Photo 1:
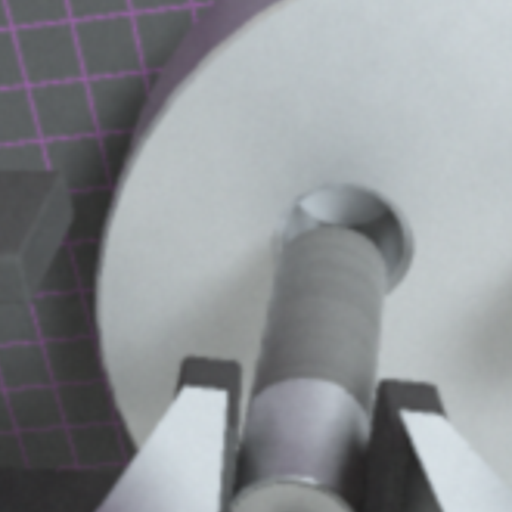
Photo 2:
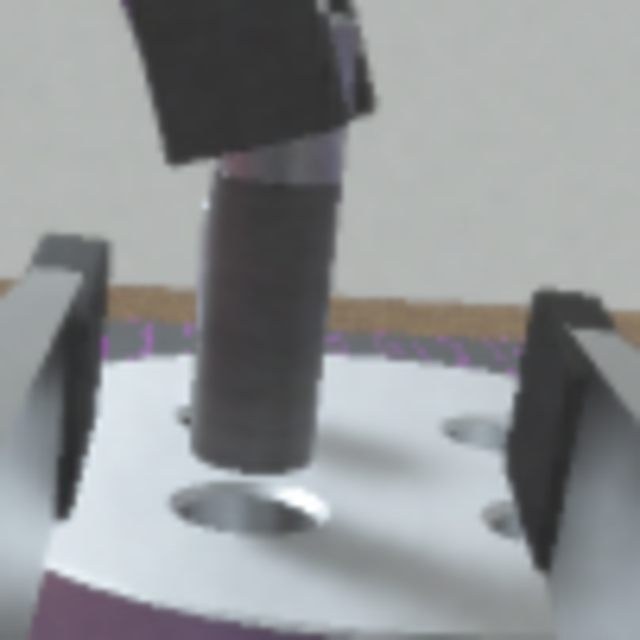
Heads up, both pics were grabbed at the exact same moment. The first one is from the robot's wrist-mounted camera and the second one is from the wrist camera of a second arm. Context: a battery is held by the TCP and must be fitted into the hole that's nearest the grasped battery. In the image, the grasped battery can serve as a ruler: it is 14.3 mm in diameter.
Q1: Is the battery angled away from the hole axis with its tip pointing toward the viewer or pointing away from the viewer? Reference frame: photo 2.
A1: away
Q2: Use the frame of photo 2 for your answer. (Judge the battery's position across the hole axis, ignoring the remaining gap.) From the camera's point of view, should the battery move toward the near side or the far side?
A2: Toward the far side.
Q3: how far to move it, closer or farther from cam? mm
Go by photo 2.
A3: farther, 1.2 mm
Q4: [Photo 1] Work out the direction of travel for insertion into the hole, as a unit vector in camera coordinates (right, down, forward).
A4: [0.07, -0.62, 0.79]
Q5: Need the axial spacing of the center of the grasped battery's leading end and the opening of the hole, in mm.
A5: 6.7 mm
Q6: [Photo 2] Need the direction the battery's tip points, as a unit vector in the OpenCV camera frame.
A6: [-0.09, 0.95, 0.30]
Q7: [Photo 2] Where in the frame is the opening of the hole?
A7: (248, 507)
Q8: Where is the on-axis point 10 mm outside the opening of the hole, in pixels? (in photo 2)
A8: (254, 424)
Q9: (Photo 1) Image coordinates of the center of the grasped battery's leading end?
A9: (331, 273)
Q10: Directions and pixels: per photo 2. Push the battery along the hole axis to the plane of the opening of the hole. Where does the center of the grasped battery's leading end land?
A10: (247, 510)
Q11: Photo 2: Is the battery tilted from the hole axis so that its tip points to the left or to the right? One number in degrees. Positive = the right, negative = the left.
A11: -1
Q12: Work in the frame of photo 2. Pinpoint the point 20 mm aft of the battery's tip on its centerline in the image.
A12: (267, 286)
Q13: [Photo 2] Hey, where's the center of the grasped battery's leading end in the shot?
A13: (251, 454)
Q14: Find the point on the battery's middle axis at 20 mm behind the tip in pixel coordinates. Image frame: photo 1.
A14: (317, 363)
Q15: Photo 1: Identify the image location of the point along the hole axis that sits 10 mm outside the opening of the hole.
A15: (340, 286)
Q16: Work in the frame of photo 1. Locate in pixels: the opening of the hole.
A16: (342, 247)
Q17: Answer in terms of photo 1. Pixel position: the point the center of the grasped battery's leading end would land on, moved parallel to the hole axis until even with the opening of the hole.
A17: (333, 246)
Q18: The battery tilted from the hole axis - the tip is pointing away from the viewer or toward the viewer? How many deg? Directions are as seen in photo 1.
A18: toward, 2°
